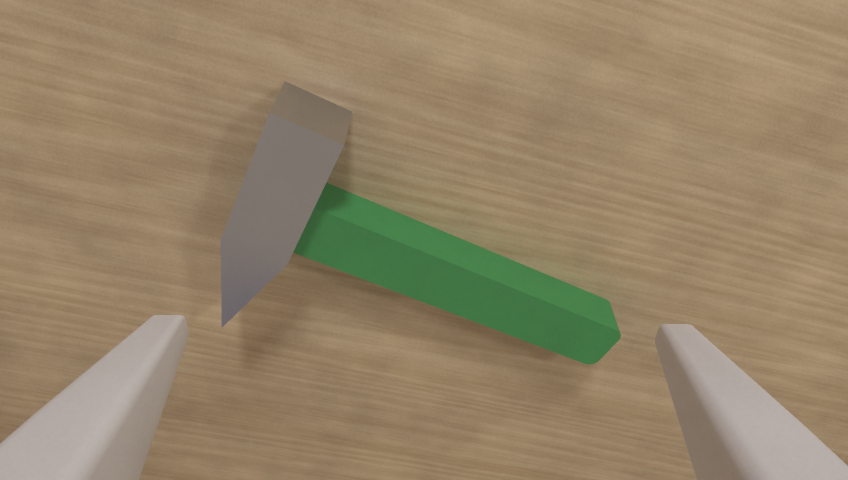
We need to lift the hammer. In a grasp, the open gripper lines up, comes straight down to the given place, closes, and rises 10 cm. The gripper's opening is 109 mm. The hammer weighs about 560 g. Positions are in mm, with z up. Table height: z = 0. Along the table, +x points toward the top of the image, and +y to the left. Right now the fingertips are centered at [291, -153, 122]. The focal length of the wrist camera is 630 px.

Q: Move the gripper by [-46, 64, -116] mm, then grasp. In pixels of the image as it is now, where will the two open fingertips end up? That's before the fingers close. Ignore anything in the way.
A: [146, 211] and [403, 216]

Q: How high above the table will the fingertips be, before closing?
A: 7 mm

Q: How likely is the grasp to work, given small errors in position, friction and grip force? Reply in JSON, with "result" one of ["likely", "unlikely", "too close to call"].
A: {"result": "unlikely"}
